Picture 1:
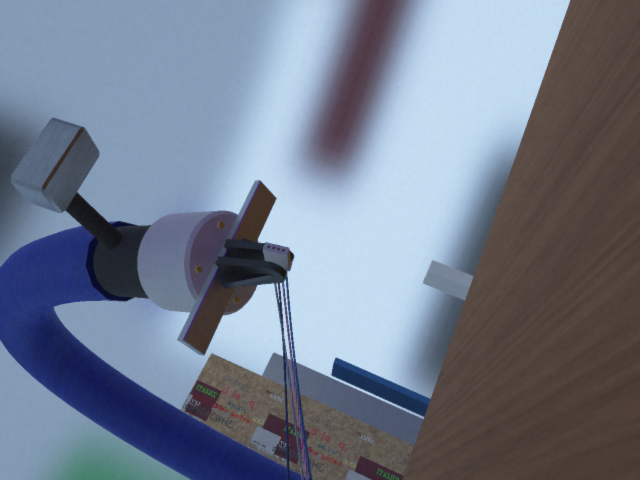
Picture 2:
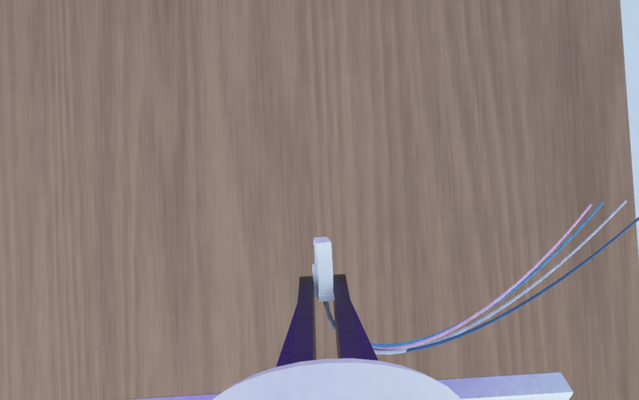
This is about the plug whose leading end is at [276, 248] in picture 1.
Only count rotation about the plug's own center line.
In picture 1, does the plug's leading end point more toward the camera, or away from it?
toward
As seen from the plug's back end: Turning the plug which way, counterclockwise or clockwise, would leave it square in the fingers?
counterclockwise
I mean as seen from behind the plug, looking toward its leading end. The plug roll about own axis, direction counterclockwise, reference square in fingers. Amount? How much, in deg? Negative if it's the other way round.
-4
